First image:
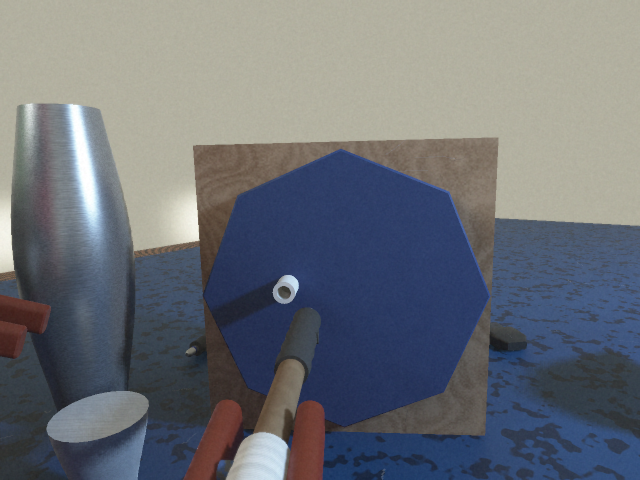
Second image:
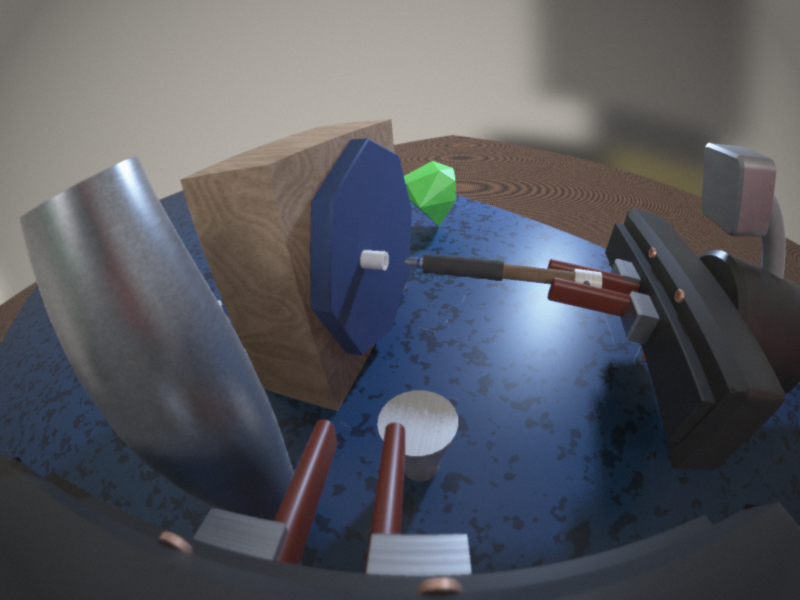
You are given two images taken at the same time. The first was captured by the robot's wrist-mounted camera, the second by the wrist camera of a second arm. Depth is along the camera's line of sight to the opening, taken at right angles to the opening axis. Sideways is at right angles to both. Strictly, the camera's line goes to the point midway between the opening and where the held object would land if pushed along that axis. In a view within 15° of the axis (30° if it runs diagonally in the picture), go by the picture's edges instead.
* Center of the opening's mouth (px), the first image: [283, 292]
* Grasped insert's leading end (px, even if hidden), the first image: [309, 311]
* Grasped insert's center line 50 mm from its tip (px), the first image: [285, 389]
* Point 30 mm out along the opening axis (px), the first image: [265, 324]
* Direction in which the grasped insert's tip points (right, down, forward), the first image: [0.08, -0.16, 0.98]
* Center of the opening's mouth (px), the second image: [385, 261]
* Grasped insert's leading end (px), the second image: [405, 261]
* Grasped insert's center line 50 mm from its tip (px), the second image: [522, 273]
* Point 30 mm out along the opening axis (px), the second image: [457, 267]
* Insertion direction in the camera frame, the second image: [-0.94, -0.12, 0.31]
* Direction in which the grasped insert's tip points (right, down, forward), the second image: [-0.94, -0.12, 0.31]
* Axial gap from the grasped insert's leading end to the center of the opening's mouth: 5.5 mm
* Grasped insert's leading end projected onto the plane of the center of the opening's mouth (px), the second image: [393, 260]
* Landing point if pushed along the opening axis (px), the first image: [311, 306]

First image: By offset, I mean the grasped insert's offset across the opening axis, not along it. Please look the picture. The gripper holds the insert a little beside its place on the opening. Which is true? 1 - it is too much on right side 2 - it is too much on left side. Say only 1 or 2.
1

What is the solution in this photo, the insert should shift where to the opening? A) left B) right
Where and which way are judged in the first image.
A

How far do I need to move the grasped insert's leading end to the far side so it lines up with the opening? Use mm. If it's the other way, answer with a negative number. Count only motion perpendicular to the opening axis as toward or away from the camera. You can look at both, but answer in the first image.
-0.5

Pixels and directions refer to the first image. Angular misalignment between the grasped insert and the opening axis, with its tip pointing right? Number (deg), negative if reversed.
0.0
